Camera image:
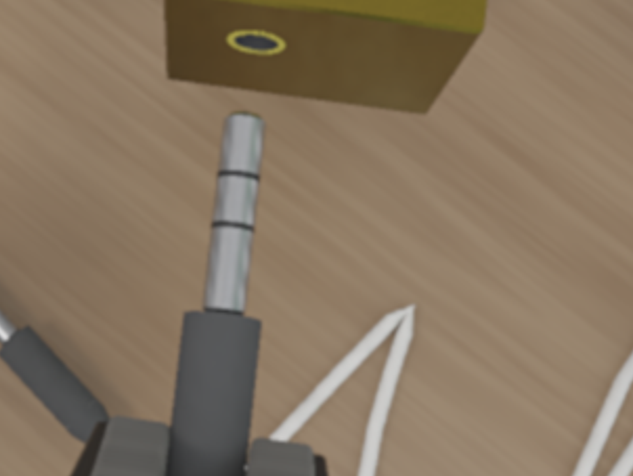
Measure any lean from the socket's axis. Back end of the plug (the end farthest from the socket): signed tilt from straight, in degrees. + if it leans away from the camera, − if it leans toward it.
2°
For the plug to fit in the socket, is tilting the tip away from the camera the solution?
Yes
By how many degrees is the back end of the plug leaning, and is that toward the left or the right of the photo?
2°, toward the right.
